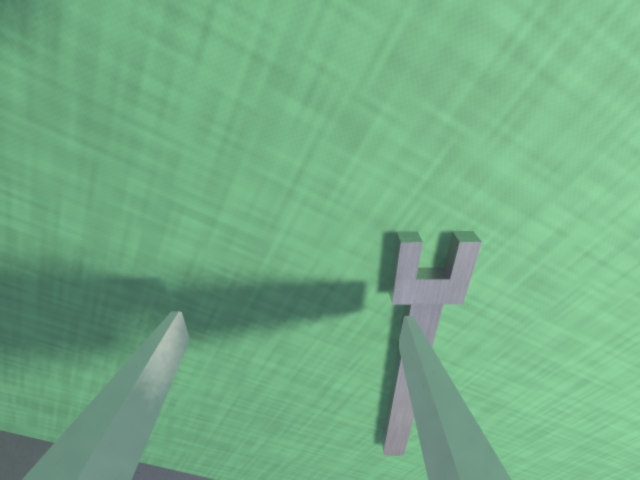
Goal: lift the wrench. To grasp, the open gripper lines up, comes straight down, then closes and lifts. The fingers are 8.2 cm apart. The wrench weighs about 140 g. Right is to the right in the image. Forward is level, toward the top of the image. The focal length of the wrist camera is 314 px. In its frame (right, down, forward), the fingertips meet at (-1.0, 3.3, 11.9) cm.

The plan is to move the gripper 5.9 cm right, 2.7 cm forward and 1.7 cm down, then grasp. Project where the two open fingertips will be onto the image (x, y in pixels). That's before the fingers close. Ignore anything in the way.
(341, 240) and (557, 245)

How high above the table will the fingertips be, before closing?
0.2 cm

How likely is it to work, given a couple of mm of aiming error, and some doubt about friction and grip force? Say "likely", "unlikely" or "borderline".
likely

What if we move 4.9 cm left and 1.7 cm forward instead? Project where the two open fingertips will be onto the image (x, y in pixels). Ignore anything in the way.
(38, 289) and (269, 294)

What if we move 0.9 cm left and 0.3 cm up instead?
(157, 330) and (377, 335)

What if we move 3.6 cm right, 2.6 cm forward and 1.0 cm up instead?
(270, 289) and (537, 294)

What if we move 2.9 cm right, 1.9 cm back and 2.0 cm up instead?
(257, 406) and (486, 411)
